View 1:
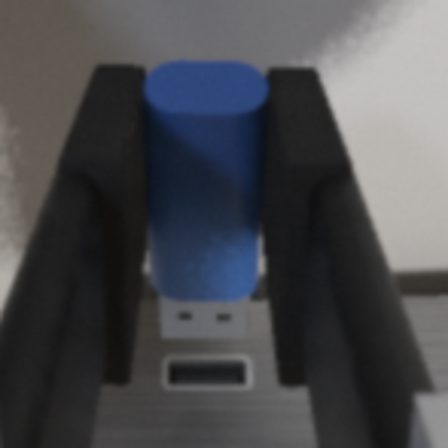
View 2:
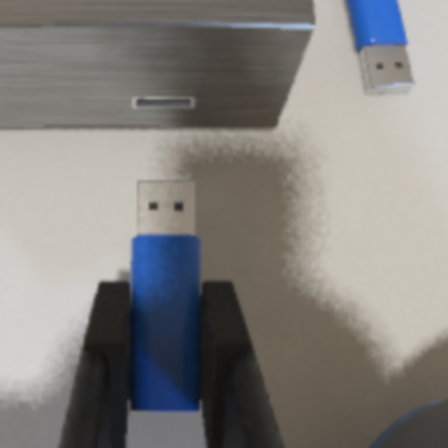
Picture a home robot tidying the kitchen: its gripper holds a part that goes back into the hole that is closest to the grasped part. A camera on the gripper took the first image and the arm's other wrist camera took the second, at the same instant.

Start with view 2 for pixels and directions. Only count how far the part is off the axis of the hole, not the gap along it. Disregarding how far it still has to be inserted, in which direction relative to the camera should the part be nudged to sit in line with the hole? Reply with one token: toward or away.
away
